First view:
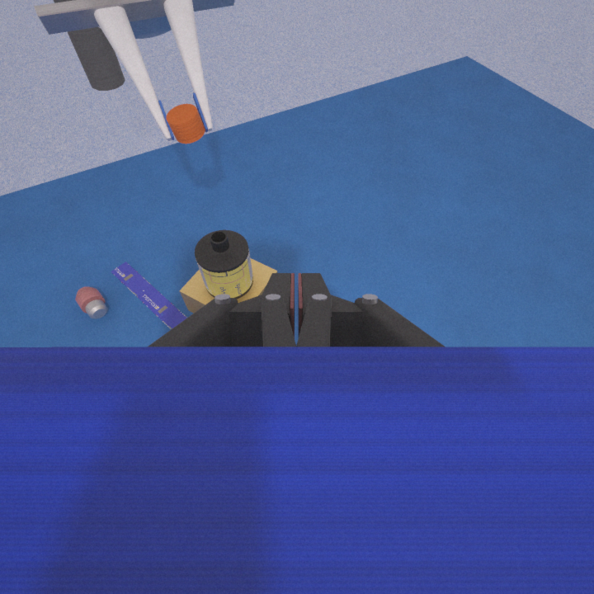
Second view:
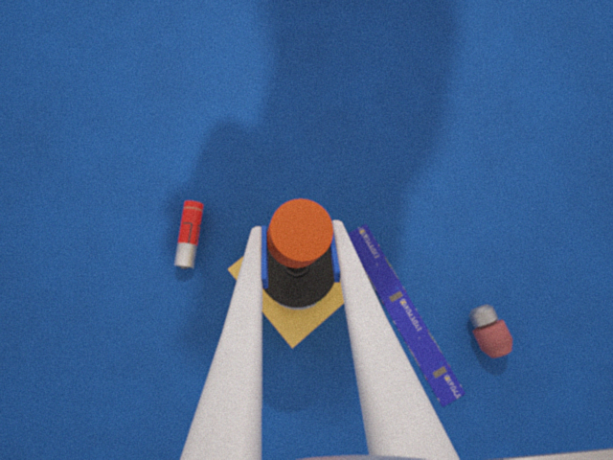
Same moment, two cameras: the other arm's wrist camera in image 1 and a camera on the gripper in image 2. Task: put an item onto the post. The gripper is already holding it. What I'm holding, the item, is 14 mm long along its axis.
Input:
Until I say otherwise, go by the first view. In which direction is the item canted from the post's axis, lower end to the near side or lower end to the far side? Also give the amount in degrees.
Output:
2° to the far side

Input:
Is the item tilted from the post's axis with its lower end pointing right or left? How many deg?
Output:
10° right

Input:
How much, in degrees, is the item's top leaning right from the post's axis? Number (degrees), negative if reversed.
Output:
-10

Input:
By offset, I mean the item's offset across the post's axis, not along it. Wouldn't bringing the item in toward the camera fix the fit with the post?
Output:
Yes

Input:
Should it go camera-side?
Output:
Yes.

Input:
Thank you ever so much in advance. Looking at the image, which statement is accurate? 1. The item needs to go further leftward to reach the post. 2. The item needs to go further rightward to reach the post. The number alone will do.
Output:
2

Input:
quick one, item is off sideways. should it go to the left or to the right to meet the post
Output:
to the right
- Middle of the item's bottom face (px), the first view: [190, 133]
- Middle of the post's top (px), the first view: [218, 236]
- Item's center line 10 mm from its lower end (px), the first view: [184, 119]
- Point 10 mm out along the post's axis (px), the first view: [216, 228]
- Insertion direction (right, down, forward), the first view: [-0.01, 0.55, 0.83]
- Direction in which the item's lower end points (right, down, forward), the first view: [0.14, 0.48, 0.87]
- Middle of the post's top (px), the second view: [296, 262]
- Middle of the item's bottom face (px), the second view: [295, 239]
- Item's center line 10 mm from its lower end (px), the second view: [300, 232]
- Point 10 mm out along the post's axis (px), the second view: [296, 259]
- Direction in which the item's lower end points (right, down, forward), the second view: [-0.17, 0.23, 0.96]
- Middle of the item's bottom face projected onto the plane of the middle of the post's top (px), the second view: [299, 270]
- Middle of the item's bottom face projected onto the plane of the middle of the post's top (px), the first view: [215, 233]
